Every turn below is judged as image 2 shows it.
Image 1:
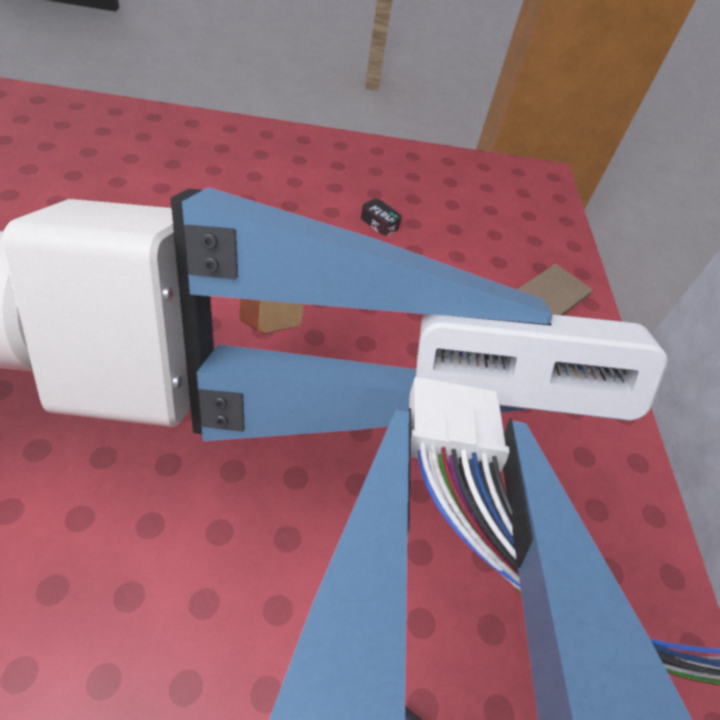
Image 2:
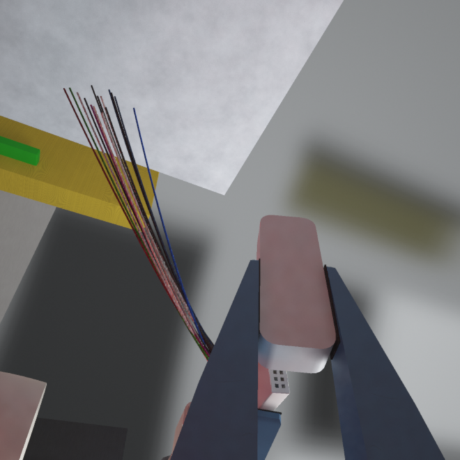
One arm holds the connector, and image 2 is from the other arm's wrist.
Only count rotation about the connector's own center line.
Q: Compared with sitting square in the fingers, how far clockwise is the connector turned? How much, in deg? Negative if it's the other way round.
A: -6
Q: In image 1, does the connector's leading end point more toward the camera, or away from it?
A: away
